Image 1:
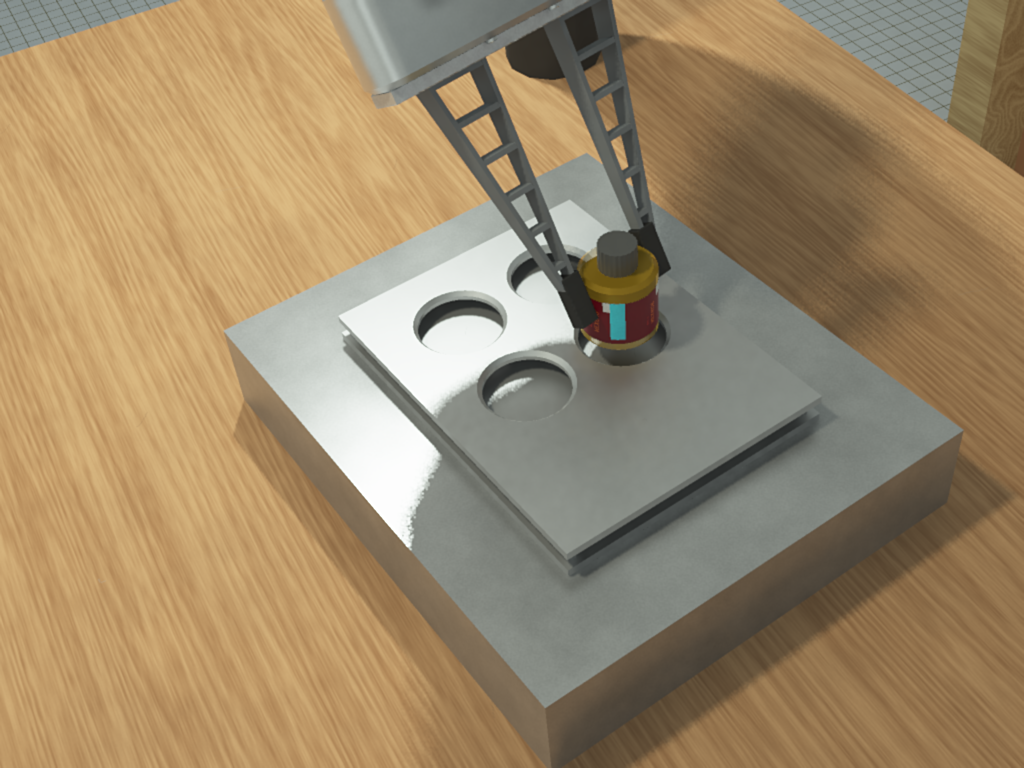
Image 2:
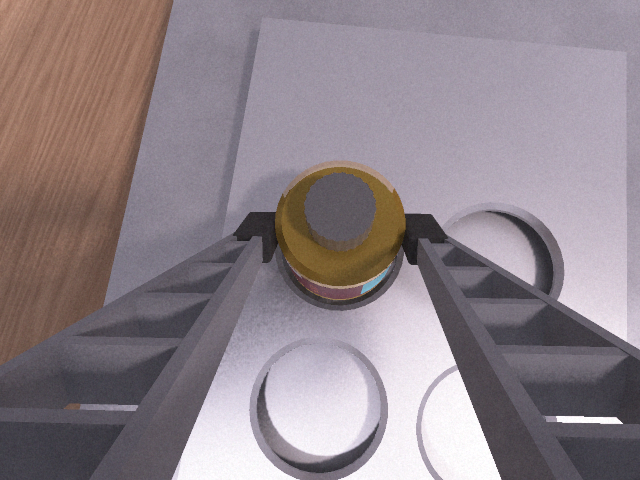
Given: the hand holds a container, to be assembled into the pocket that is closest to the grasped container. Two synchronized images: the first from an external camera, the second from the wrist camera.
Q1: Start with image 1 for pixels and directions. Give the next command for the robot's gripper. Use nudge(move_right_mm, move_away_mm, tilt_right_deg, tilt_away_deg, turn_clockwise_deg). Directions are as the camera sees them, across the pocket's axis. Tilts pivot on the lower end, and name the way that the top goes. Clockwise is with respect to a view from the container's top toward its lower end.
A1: nudge(1.1, -1.0, 0, 0, 0)
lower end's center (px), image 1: (619, 325)
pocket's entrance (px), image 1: (622, 332)
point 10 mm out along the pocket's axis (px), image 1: (621, 315)
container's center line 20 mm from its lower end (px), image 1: (618, 292)
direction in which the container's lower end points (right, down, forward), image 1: [0.08, 0.71, 0.70]
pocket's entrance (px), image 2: (339, 245)
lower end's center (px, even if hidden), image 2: (339, 248)
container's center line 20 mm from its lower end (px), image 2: (339, 233)
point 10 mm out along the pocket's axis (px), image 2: (339, 238)
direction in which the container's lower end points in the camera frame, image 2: [0.03, 0.23, 0.97]
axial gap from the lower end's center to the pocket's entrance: 3 mm
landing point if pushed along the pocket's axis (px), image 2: (339, 250)
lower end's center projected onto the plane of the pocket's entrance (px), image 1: (619, 330)
